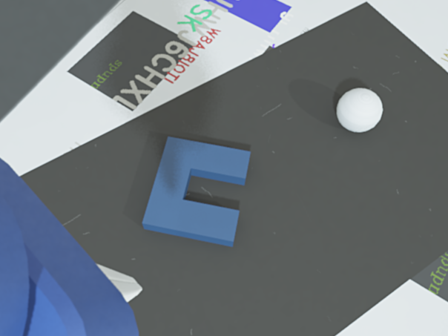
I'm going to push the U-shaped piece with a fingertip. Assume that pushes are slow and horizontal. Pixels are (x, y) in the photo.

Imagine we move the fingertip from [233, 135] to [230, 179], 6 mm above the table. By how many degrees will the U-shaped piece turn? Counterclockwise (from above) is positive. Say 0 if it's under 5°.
-24
